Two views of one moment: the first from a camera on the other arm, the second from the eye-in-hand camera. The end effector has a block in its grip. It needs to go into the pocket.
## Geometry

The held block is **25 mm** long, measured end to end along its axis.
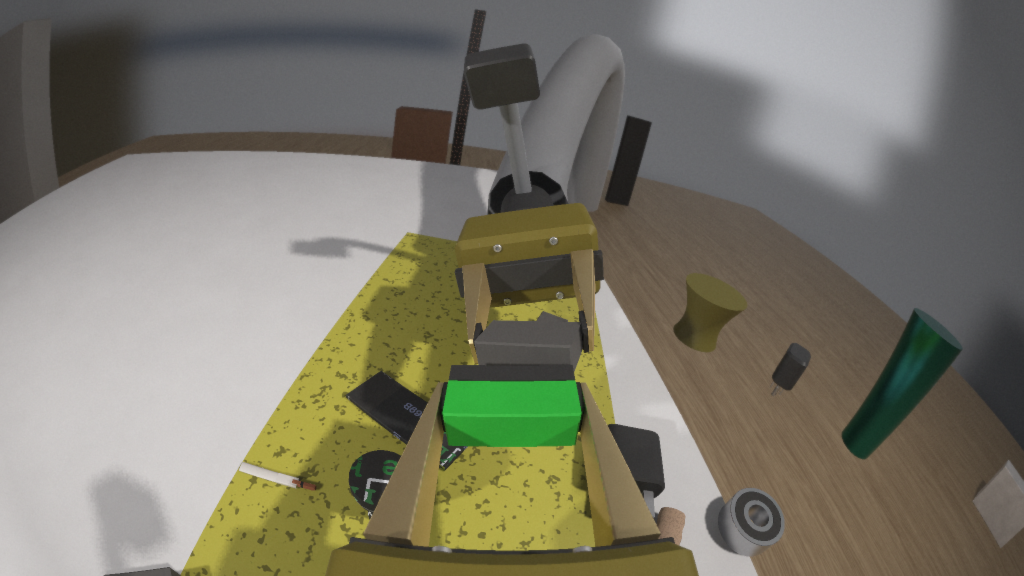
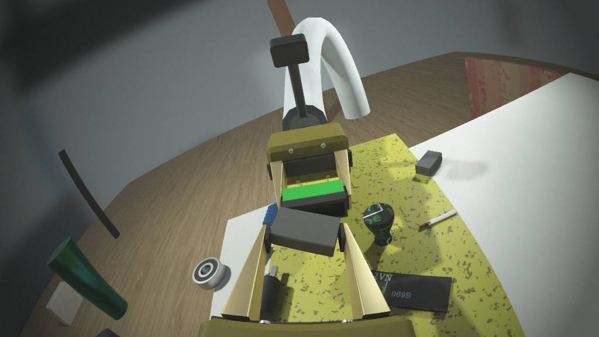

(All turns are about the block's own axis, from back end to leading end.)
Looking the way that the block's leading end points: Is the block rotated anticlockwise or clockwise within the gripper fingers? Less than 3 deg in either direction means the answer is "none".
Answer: none

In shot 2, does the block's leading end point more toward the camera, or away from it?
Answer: away

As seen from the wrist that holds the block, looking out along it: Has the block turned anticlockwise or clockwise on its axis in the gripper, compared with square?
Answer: anticlockwise
